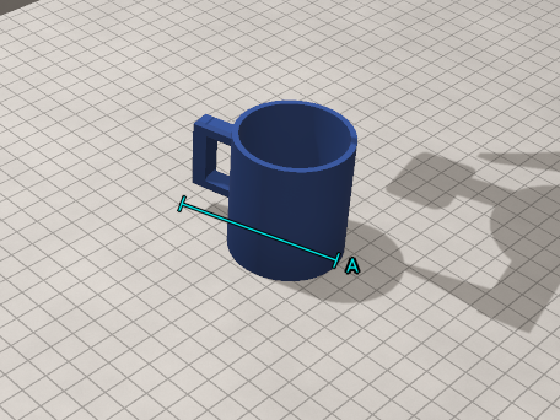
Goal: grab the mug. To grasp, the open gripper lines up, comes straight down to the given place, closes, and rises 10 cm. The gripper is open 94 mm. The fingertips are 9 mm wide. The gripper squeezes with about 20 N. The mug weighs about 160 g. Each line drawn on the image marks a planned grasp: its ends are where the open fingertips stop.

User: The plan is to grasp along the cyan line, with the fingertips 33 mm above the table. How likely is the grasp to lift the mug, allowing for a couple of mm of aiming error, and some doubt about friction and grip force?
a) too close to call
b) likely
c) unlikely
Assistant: c
